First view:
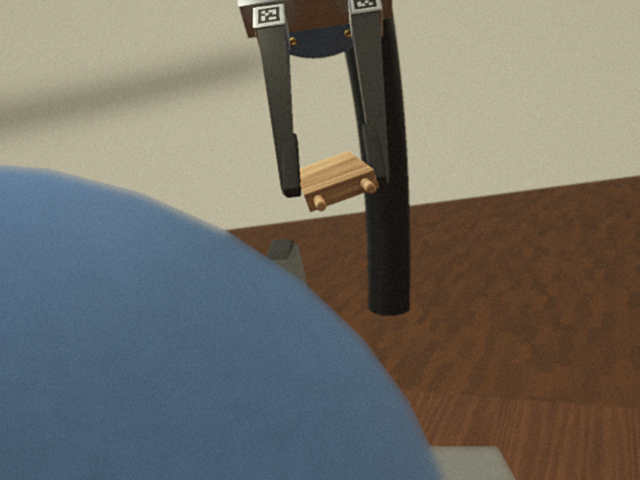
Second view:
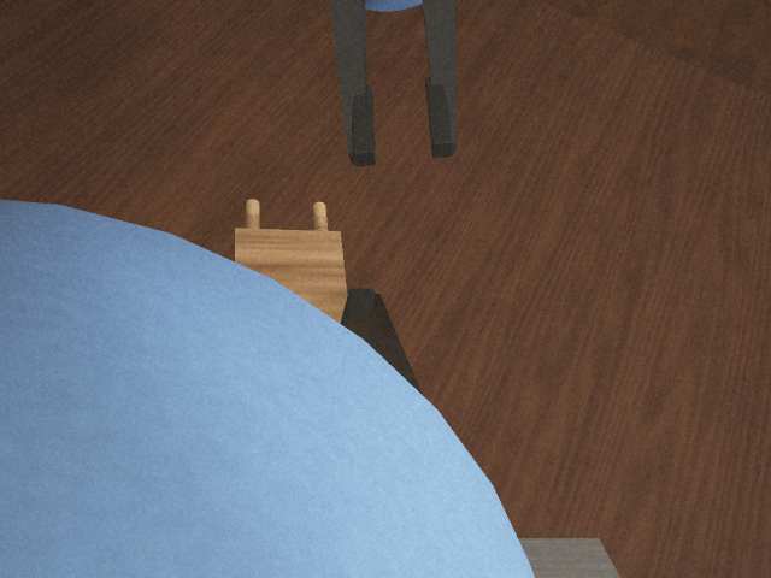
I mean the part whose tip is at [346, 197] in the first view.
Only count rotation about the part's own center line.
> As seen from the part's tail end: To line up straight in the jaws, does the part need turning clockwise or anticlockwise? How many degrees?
anticlockwise, 11 degrees
